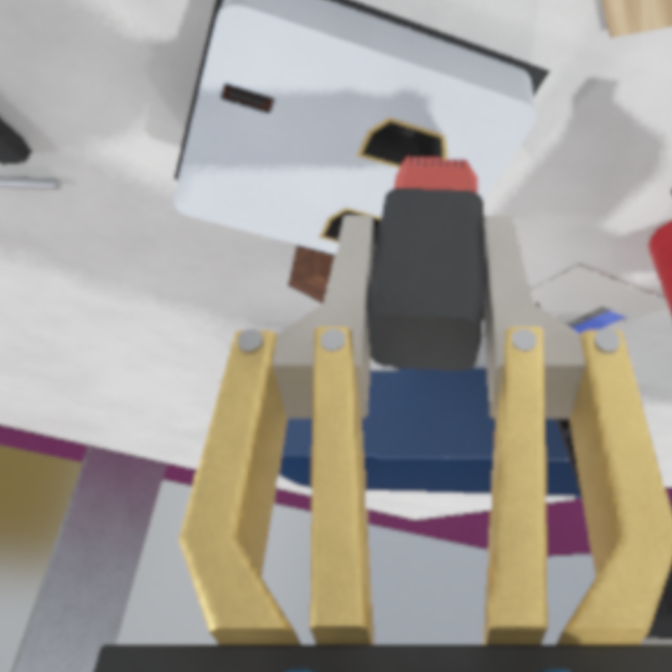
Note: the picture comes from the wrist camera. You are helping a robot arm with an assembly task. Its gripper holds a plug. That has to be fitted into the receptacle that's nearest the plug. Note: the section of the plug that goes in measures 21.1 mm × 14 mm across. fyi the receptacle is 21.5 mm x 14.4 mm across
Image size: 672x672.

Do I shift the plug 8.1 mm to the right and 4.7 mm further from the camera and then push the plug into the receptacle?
Not yet. That move goes the wrong way. Swing the plug's rear end 4 deg to the right and 7 deg further from the camera, pivoting on its tip. Twist it 22 deg clockwise, as seen from its rear end. Shift the plug 8.1 mm to the left and 4.7 mm further from the camera. Then push it straight in.
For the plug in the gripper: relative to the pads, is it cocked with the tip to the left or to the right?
right
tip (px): [436, 179]
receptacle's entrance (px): [406, 147]
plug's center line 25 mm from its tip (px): [431, 246]
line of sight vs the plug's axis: 37 deg
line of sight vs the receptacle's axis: 41 deg
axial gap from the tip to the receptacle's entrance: 17.6 mm
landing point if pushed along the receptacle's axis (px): [436, 135]
